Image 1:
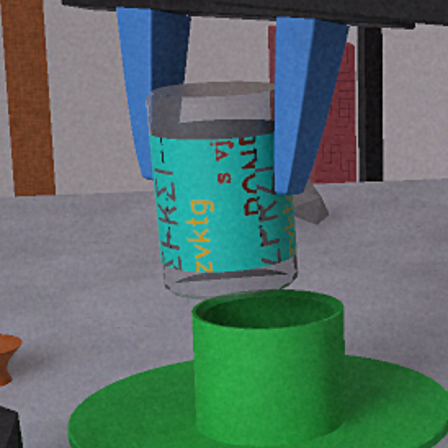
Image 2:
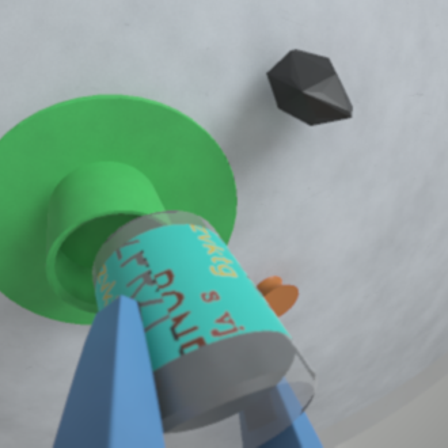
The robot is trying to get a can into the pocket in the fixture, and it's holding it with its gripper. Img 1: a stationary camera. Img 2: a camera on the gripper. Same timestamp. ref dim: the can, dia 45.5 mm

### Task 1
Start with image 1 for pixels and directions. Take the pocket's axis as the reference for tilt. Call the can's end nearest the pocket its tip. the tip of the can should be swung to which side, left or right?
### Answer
left

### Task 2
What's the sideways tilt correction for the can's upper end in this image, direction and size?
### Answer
Right, 2°

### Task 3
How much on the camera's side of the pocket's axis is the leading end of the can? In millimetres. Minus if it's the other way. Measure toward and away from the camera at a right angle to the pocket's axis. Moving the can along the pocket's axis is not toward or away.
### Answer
11.8

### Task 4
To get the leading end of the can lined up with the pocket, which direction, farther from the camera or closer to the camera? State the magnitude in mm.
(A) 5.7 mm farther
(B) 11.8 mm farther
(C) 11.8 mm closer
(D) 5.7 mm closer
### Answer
B

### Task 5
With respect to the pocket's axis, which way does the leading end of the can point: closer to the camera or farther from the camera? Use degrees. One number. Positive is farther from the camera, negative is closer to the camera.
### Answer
0
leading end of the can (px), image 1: [231, 283]
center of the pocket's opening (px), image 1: [268, 308]
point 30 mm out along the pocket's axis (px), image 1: [266, 227]
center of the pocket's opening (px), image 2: [115, 268]
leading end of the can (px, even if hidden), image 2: [157, 262]
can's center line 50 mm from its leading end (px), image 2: [207, 378]
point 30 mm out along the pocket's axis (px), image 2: [127, 325]
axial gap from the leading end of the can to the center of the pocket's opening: 12.7 mm
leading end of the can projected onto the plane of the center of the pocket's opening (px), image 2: [149, 242]
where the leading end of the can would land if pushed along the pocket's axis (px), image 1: [233, 318]
